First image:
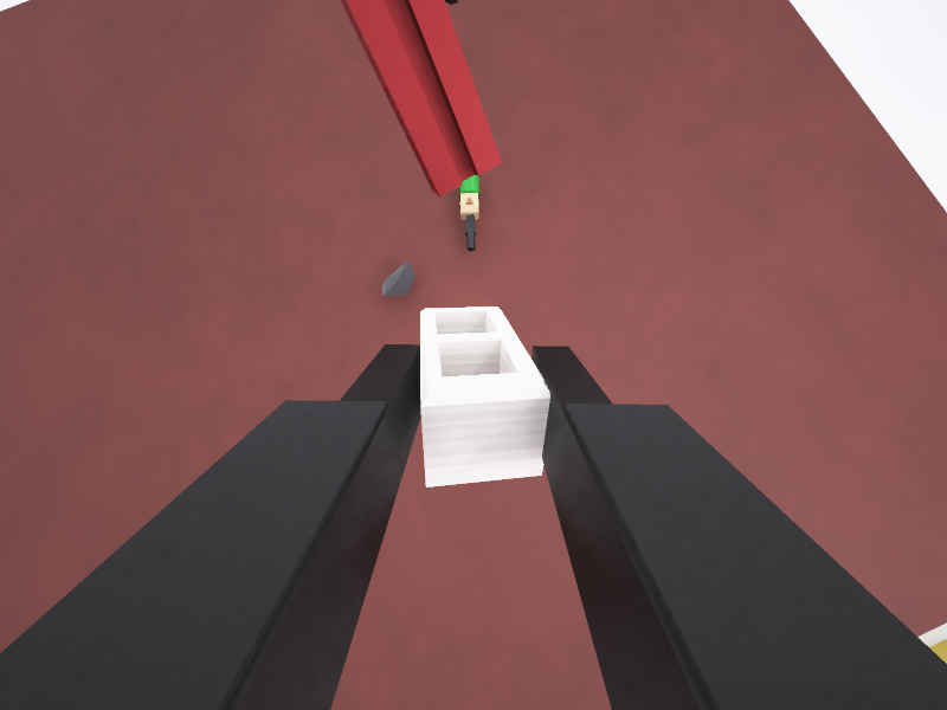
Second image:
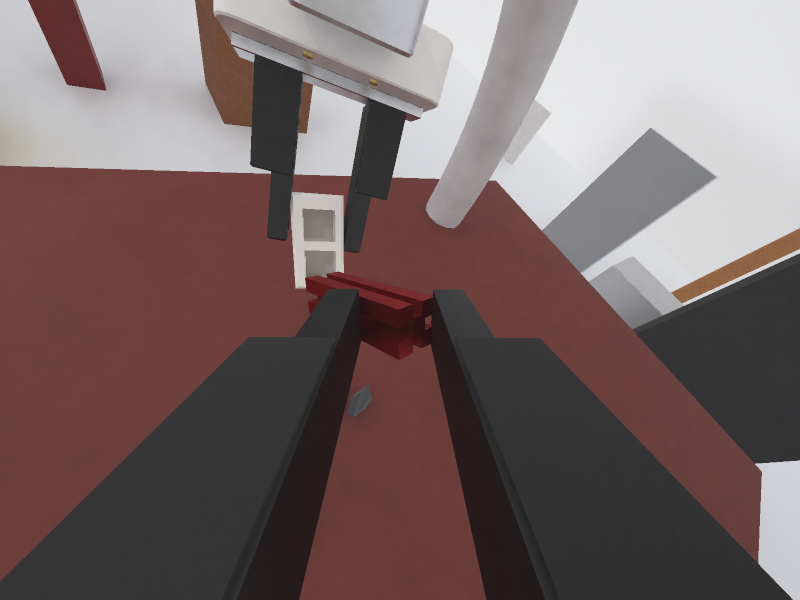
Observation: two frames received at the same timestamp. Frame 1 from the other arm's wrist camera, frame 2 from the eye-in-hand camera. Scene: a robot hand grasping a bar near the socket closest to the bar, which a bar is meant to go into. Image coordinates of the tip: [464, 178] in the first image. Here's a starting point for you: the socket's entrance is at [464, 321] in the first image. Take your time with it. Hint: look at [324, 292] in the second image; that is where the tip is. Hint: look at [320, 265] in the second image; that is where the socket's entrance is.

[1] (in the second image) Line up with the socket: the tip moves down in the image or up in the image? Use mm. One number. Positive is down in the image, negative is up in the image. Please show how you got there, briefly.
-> Tip at [324, 292], socket at [320, 265]
Gap along the axis ≈ 46.3 mm
Pushed straight in, it lands at [320, 271]
Its miss has a component of 6.4 px down in the image
Scale that way ≈ 1.4 px/mm
Offset = 6.4 / 1.4 = 4.6 mm
Final answer: -4.6
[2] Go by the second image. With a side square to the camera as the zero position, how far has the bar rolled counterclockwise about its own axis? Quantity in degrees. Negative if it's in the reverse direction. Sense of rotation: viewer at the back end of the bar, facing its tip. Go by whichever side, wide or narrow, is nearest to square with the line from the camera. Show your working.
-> Across its tip, its midline runs from [322, 274] to [325, 309]
Square to the camera, that would run from [330, 275] to [317, 308]
So it's rolled about 31° counterclockwise
Final answer: 31
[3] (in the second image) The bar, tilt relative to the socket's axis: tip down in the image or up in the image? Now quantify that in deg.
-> down, 2°
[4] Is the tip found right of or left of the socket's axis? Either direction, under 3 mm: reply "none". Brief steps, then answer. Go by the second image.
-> Tip at [324, 292], socket at [320, 265]
Gap along the axis ≈ 46.3 mm
Pushed straight in, it lands at [320, 271]
Its miss has a component of 0.7 px left
Scale that way ≈ 1.48 px/mm
Offset = 0.7 / 1.48 = 0.5 mm
Final answer: none
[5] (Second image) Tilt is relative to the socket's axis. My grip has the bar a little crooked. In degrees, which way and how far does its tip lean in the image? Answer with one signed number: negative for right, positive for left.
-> 27°
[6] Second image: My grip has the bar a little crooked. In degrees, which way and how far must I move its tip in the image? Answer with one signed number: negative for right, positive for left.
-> -27°
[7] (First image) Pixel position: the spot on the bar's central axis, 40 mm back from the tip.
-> [393, 12]
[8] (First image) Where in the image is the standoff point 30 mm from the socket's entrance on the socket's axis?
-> [464, 235]
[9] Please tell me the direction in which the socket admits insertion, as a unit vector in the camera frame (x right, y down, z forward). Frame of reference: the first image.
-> [-0.02, 0.88, 0.47]
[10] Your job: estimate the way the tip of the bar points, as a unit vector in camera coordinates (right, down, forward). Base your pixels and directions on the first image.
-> [0.42, 0.73, 0.54]
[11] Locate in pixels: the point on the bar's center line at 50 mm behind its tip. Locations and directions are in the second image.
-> [383, 314]
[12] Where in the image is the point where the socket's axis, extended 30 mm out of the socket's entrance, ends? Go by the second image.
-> [322, 276]
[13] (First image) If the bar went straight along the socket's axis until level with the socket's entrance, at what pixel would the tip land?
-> [463, 316]
